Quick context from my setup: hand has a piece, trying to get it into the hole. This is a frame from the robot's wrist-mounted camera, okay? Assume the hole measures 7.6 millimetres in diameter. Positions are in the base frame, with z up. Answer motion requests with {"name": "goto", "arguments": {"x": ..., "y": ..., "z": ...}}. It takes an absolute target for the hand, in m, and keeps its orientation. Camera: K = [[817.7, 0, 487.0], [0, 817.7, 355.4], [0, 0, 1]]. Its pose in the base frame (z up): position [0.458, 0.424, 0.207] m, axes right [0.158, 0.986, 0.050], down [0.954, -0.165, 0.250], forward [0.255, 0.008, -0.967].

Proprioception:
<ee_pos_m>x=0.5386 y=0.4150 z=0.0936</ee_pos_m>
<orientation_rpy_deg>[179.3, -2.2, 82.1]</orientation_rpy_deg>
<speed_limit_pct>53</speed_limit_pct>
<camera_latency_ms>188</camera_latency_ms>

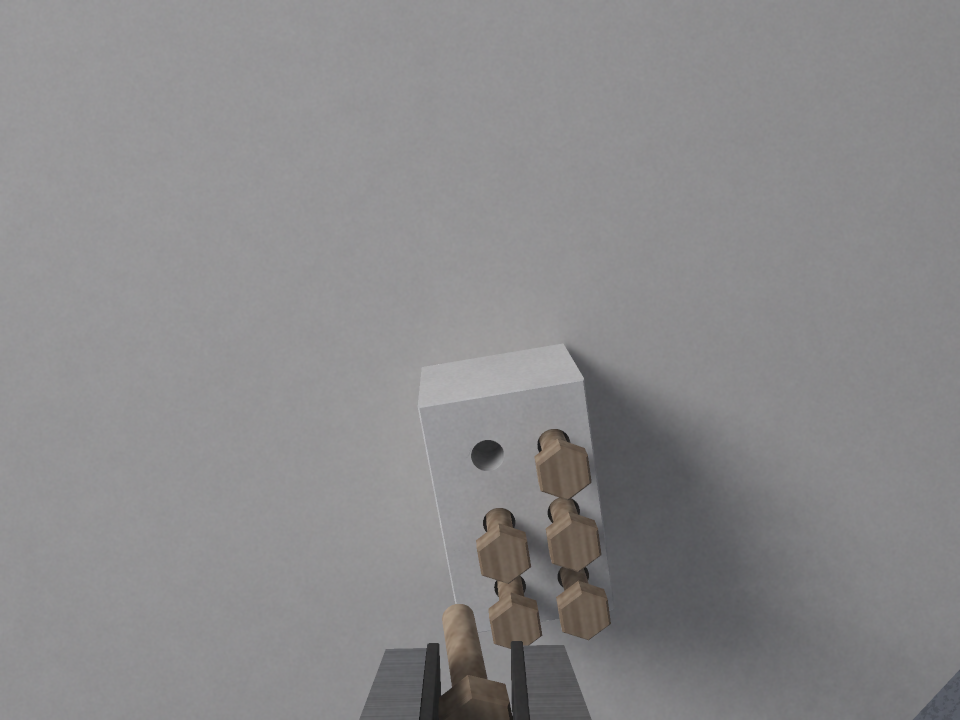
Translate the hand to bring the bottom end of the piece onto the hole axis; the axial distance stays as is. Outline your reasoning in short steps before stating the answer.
Now at x=0.5386 y=0.4150 z=0.0936
Move by x=-0.0140 y=0.0098 z=0.0000
x: 0.5386 - 0.0140 = 0.5246
y: 0.4150 + 0.0098 = 0.4248
z: 0.0936 + 0.0000 = 0.0936
Answer: {"name": "goto", "arguments": {"x": 0.5246, "y": 0.4248, "z": 0.0936}}
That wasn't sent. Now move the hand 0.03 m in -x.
{"name": "goto", "arguments": {"x": 0.5086, "y": 0.4150, "z": 0.0936}}
